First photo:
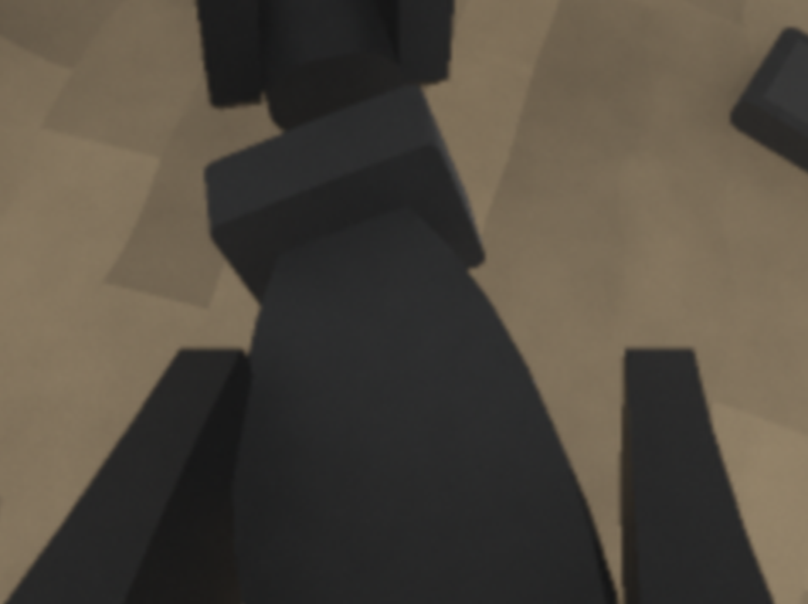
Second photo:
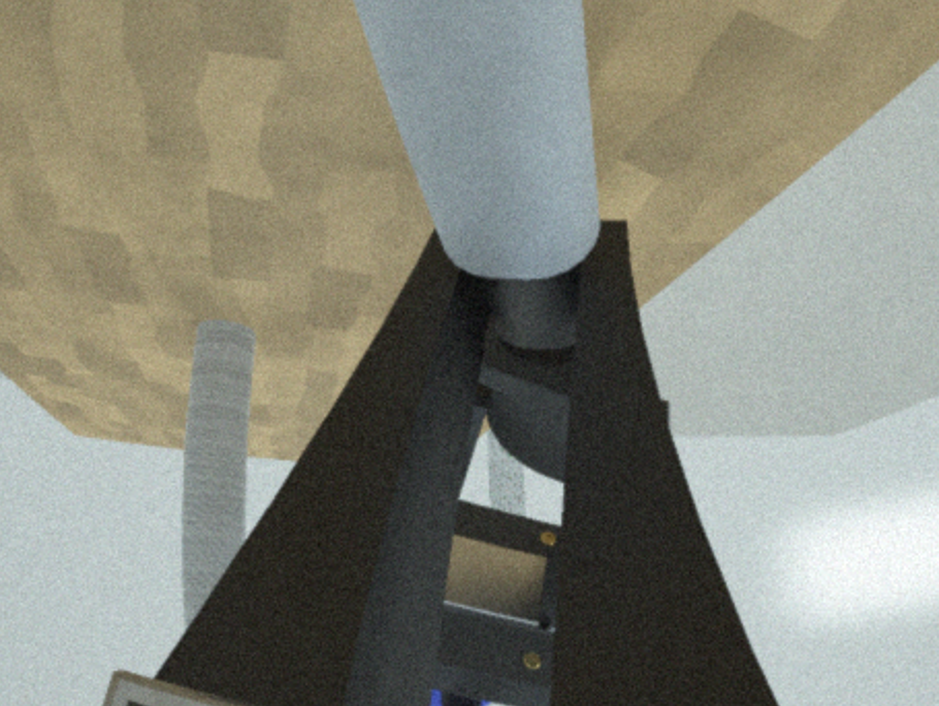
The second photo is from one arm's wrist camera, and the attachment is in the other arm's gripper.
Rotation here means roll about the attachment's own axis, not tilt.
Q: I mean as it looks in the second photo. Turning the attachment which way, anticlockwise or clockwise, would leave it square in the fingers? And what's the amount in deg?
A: 12° anticlockwise
